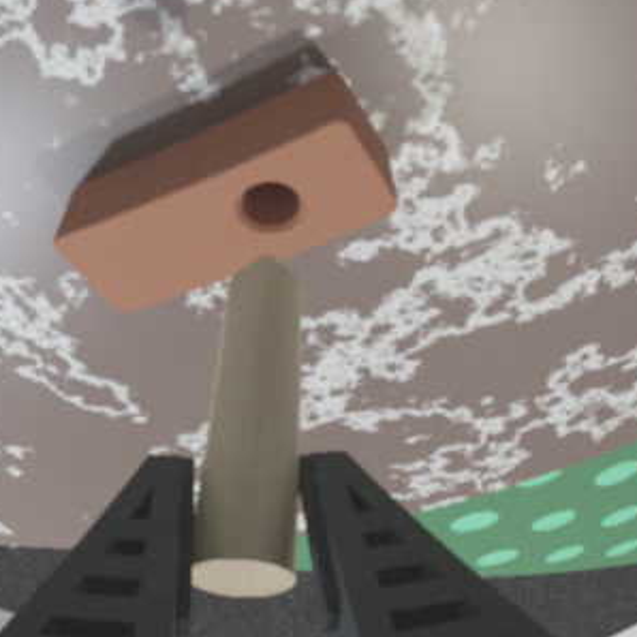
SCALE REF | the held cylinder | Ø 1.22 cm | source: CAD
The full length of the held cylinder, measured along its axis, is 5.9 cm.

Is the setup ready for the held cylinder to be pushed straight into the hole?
No. Tilt the held cylinder's rear end 4.2° farther from the camera, pivoting on its tip. Move the held cylinder 9 mm farther from the camera. Then push it straight in.
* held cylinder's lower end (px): (266, 261)
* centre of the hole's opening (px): (270, 207)
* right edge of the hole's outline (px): (300, 208)
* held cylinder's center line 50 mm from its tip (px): (246, 517)
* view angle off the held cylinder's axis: 41.4°
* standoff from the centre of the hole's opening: 25 mm
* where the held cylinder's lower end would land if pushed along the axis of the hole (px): (268, 172)
